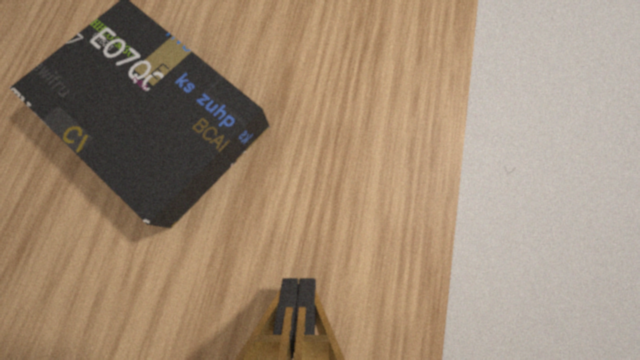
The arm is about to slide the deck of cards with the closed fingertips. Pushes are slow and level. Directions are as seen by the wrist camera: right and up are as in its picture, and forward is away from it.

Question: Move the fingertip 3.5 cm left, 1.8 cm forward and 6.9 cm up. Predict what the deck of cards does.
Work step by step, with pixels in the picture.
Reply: The push goes from [299, 287] to [218, 104].
In the picture, it goes mostly up.
The center of mass is at [147, 108].
The push's line passes right of the center of mass.
Pushing up, right of the center of mass, turns it counterclockwise.
Answer: It slides, and turns counterclockwise by about 20° (seen from above).

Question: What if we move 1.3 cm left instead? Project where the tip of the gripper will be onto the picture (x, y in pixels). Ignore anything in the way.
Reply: [261, 287]

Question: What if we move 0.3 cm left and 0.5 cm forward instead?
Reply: [291, 282]
